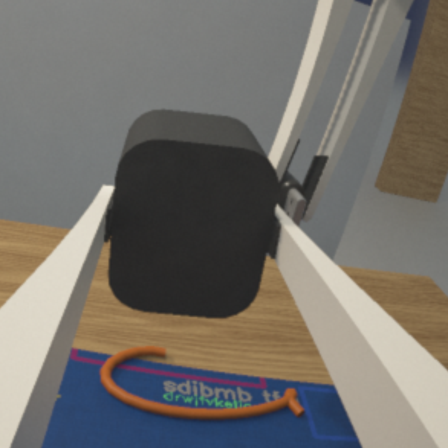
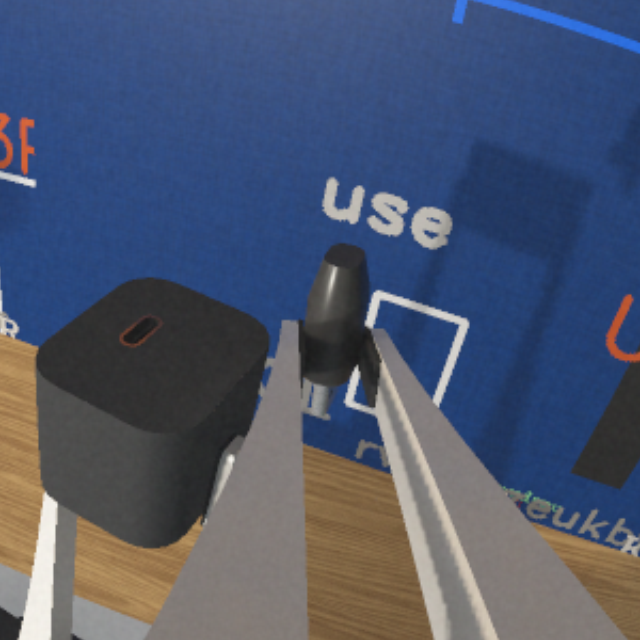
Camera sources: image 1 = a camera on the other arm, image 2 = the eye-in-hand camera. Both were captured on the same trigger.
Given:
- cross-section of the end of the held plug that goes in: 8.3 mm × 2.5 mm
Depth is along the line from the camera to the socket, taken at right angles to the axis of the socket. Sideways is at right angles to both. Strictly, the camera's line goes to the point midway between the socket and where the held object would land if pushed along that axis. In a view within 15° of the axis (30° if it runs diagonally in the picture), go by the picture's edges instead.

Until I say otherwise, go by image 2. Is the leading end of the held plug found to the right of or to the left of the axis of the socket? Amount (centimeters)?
right, 3.1 cm

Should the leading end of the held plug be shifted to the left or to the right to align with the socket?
left

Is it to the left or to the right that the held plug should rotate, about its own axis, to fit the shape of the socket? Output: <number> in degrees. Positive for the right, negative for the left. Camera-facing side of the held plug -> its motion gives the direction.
-5

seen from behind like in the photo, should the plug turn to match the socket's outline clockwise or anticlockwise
clockwise
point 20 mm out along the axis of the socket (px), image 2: (151, 225)
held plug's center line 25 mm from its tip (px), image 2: (344, 260)
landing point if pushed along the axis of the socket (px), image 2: (323, 404)
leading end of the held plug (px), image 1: (298, 214)
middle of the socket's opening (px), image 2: (141, 330)

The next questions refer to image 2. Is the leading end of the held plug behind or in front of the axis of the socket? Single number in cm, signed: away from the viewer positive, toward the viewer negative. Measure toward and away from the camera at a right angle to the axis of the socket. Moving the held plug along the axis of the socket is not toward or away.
-1.0
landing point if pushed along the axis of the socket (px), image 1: (299, 214)
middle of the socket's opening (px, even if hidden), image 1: (167, 191)

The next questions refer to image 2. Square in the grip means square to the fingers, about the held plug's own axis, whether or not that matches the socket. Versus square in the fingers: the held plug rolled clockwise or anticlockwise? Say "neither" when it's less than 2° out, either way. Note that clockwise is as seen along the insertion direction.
clockwise
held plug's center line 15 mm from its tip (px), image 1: (280, 191)

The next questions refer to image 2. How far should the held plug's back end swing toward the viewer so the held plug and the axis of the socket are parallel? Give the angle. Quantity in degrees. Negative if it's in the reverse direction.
2

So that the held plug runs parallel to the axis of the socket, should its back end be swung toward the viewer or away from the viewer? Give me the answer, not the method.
toward
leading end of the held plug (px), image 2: (324, 401)
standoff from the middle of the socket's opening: 0.1 cm

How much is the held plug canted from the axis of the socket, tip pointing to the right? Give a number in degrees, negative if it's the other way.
6

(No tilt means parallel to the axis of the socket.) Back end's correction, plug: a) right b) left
a
